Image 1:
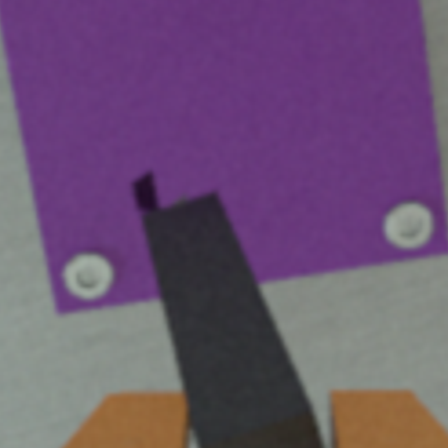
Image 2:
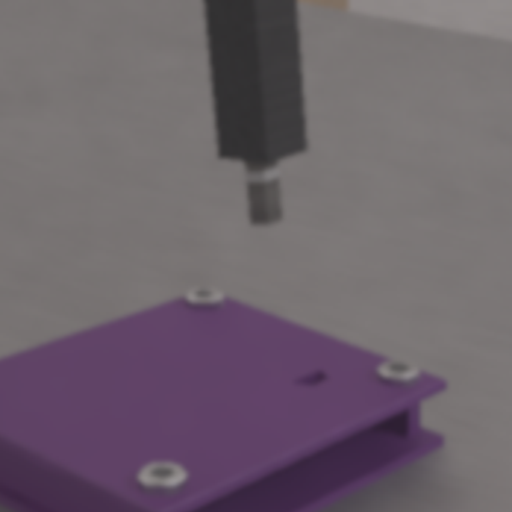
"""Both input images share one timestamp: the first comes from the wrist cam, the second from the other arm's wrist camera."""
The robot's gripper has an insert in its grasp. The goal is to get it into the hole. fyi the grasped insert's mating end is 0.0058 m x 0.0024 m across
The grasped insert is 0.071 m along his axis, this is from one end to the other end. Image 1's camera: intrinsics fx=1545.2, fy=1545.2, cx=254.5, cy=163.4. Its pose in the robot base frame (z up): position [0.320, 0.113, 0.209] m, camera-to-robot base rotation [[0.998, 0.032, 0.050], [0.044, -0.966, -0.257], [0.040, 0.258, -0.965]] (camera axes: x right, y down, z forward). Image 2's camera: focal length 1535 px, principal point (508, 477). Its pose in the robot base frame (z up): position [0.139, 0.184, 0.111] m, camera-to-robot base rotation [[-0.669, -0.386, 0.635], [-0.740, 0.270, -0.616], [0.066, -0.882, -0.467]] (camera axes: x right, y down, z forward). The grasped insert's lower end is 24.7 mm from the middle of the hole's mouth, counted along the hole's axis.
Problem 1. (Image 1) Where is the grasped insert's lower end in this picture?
(182, 217)
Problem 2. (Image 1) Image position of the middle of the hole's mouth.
(145, 195)
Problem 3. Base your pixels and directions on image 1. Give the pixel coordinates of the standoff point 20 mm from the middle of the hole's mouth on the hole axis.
(140, 241)
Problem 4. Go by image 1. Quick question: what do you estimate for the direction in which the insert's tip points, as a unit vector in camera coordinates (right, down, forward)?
[-0.14, -0.24, 0.96]
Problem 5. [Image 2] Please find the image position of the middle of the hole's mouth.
(312, 379)
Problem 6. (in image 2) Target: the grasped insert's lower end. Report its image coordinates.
(268, 222)
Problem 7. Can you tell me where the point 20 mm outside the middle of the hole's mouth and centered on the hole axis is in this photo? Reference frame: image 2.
(313, 256)
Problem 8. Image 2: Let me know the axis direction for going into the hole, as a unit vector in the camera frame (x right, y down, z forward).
[-0.07, 0.88, 0.47]
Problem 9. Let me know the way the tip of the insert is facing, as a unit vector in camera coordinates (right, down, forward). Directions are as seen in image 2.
[0.01, 0.91, 0.42]
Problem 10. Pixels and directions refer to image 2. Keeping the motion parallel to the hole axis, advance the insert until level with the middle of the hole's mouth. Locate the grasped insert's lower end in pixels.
(269, 374)
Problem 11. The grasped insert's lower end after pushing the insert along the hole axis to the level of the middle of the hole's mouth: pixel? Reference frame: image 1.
(183, 162)
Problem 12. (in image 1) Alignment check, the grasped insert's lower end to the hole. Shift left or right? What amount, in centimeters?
Left, 0.48 cm
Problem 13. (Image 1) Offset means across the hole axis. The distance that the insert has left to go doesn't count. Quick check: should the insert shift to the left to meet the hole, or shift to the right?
It should shift to the left.
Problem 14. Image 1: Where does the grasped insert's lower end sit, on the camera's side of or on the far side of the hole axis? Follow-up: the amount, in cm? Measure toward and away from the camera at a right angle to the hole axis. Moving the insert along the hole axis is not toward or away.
Camera's side, 0.48 cm
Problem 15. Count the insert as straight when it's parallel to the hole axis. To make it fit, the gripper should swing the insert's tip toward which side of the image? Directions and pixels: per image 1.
Right
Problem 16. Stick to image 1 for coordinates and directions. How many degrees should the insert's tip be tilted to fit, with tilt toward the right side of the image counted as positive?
5.6°
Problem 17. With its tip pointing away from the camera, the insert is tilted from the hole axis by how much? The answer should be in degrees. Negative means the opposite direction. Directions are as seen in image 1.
1.4
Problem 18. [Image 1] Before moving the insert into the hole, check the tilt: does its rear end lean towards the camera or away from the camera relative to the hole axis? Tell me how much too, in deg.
Towards, 1.4°
